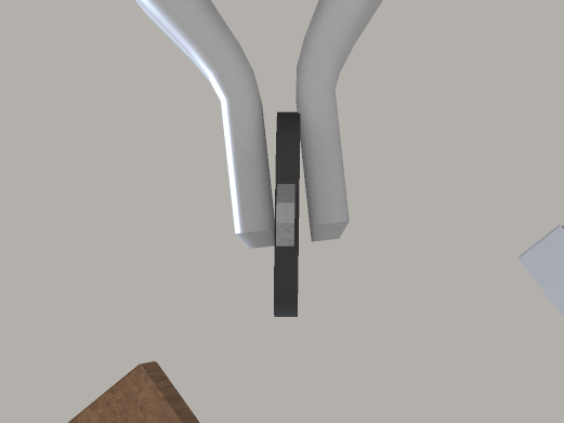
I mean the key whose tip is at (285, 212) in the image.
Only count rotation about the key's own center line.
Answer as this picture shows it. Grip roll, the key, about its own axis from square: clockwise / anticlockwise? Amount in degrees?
7° clockwise

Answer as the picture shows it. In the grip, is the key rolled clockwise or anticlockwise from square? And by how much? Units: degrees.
7° clockwise

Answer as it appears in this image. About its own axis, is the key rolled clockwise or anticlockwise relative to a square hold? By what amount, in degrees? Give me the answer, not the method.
7° clockwise
